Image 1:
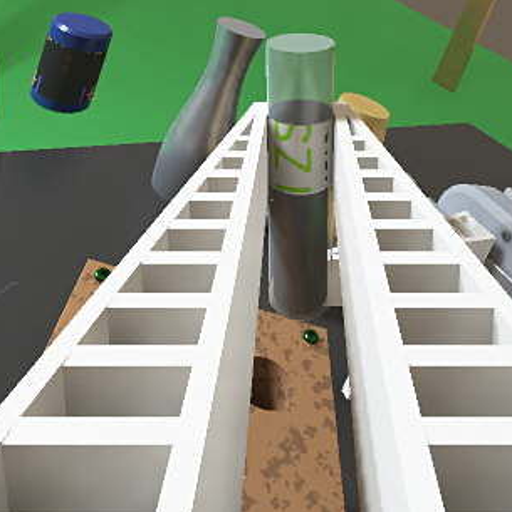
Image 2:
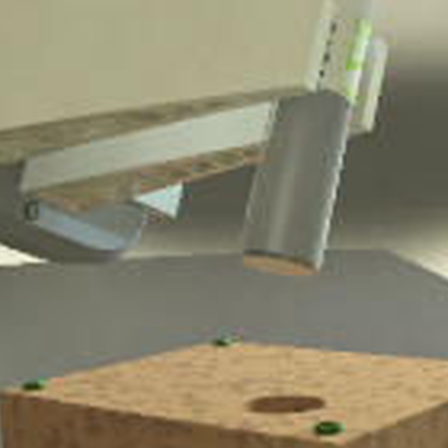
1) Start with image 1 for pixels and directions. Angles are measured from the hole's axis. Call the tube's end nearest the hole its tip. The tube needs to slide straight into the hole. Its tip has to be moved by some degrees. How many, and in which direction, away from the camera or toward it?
5.8 degrees, toward the camera.
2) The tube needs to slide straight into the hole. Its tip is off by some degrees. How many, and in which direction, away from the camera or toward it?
5.8 degrees, away from the camera.
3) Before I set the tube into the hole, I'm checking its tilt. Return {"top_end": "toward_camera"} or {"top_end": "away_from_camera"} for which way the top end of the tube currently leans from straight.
{"top_end": "toward_camera"}
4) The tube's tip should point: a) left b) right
a
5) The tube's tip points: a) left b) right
b
